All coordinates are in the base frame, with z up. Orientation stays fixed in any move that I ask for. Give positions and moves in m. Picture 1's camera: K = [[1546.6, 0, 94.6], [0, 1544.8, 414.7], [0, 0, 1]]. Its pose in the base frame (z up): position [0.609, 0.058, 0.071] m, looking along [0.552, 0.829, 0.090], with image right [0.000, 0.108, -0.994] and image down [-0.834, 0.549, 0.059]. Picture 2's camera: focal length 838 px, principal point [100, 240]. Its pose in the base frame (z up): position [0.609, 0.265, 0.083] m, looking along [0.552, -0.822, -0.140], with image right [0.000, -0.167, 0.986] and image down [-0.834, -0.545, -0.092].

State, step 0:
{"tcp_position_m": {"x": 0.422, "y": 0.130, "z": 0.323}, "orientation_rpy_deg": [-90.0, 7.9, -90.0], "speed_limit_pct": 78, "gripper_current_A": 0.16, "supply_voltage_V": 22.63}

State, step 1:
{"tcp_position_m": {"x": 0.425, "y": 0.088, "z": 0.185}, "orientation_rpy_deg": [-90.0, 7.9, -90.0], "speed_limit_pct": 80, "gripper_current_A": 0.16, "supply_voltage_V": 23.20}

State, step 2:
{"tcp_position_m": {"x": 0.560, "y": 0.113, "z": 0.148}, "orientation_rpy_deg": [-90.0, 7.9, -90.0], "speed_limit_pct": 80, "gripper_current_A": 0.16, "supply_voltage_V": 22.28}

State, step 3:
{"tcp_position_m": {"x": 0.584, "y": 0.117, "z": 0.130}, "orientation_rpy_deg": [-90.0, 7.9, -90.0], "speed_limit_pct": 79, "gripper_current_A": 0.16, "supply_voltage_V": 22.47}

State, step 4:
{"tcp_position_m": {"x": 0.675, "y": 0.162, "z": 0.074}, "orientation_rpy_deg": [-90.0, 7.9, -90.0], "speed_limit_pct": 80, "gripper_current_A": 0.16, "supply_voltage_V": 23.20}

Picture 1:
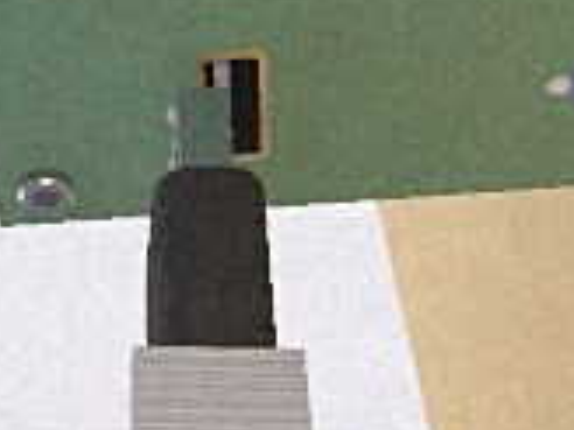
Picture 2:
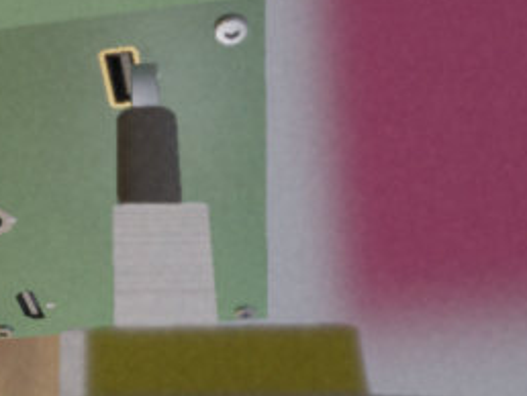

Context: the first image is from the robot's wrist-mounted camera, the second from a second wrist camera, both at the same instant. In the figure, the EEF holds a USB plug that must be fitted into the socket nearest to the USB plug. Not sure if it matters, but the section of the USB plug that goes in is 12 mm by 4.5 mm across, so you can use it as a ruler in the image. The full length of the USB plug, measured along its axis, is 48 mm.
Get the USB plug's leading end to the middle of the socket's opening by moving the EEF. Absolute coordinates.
{"x": 0.678, "y": 0.162, "z": 0.071}
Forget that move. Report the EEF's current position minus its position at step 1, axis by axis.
{"x": 0.250, "y": 0.074, "z": -0.111}
